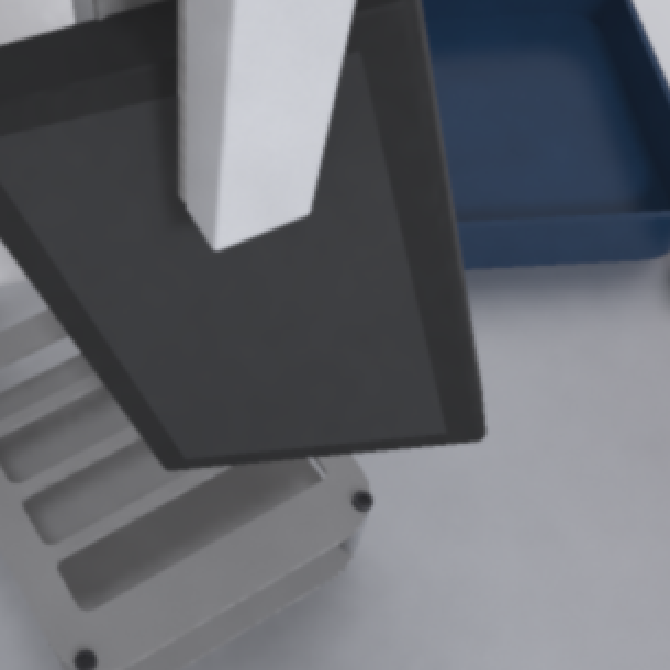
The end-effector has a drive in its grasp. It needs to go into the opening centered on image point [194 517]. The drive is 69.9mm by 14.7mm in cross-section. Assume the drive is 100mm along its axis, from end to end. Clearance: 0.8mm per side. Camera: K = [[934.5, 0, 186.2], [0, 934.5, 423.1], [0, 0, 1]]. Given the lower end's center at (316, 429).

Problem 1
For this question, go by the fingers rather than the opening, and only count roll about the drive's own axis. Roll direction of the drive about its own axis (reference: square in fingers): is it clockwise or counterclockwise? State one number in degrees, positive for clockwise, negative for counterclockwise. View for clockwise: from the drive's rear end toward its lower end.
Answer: 29
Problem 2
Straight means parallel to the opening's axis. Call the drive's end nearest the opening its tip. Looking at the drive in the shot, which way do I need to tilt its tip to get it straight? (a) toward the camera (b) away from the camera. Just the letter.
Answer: b
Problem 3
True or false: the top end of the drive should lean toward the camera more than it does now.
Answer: True
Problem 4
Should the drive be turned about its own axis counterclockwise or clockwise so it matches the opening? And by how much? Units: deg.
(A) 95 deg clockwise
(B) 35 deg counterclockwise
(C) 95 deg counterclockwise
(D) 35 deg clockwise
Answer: B
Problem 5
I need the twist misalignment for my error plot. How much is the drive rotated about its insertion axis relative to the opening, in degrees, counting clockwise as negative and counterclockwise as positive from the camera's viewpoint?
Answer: -35°
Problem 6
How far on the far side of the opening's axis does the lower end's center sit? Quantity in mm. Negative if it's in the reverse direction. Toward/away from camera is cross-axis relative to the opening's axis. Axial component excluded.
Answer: 5.8
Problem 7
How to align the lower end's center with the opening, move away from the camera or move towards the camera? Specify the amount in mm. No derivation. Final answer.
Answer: 5.8 mm towards
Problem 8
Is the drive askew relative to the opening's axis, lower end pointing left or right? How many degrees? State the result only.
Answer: 18 deg right
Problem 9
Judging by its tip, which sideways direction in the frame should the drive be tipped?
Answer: Left
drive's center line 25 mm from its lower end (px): (287, 362)
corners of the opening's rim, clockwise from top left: (52, 560), (294, 428), (330, 476), (82, 616)
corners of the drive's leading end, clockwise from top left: (170, 420), (479, 385), (484, 440), (164, 471)
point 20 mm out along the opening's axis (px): (192, 482)
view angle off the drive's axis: 35 deg
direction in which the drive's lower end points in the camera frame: [0.33, 0.53, 0.78]
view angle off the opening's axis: 24 deg
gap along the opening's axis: 38.9 mm
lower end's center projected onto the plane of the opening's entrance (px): (301, 504)
